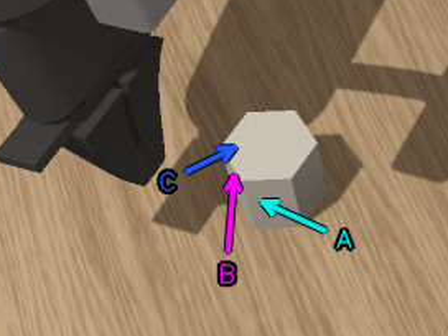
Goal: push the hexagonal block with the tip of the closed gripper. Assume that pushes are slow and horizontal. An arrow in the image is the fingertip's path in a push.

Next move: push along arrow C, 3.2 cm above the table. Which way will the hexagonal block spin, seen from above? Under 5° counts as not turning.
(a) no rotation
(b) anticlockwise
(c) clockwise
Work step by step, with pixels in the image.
The push goes from [187, 171] to [234, 148].
In the image, it goes mostly right.
The center of mass is at [275, 170]. Projected to the push's height, it's at [271, 154].
The push's line passes above the center of mass.
Pushing right, above the center of mass, turns it clockwise.
Answer: c
